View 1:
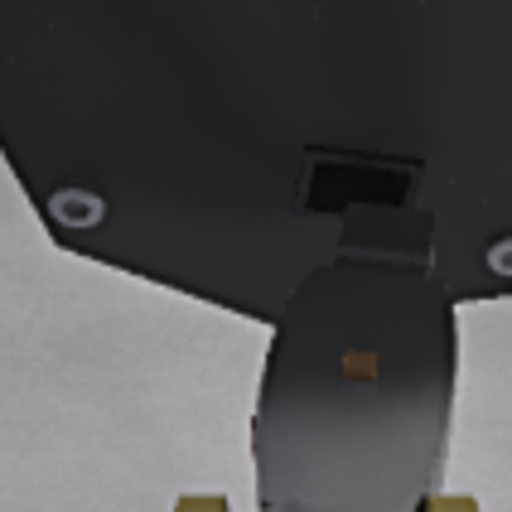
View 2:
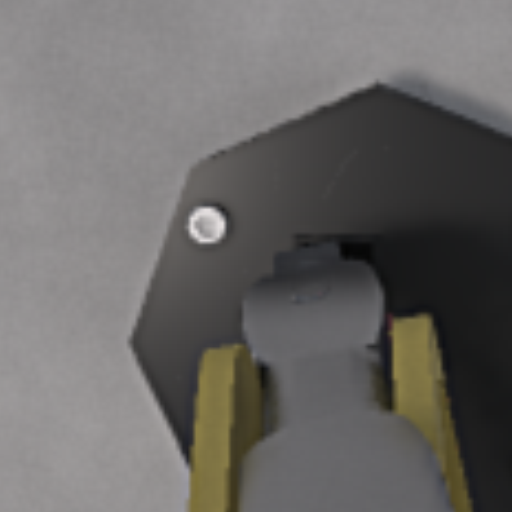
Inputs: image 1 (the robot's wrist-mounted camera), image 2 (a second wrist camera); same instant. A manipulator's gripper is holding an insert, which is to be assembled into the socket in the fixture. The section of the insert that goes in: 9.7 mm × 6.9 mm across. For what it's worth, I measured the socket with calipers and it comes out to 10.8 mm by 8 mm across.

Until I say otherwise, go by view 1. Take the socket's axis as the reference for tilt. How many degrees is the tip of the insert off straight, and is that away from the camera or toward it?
9°, away from the camera

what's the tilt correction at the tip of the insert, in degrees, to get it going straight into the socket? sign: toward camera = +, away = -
+9°

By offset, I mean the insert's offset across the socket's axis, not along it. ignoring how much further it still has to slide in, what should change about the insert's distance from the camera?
make it closer

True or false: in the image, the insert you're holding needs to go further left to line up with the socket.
True

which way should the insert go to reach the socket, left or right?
left

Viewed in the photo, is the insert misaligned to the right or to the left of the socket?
Right

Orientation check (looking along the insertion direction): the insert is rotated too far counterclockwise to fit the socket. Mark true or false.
True

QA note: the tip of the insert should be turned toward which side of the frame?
Left
